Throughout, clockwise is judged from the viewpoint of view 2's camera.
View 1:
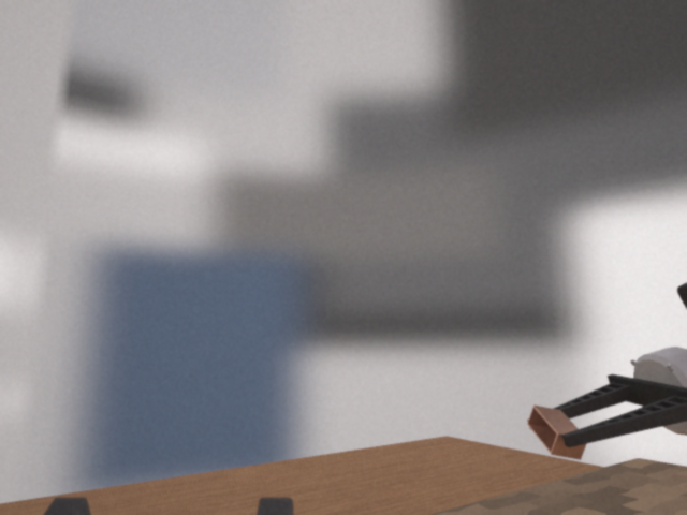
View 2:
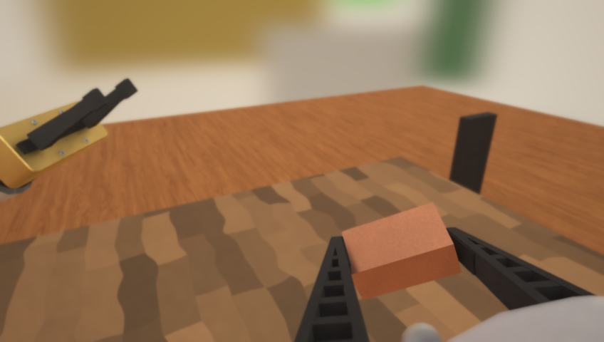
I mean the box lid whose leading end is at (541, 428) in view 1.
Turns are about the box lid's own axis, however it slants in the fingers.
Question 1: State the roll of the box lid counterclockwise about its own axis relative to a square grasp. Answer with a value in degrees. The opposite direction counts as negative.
+19
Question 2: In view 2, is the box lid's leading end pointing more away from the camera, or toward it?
Away
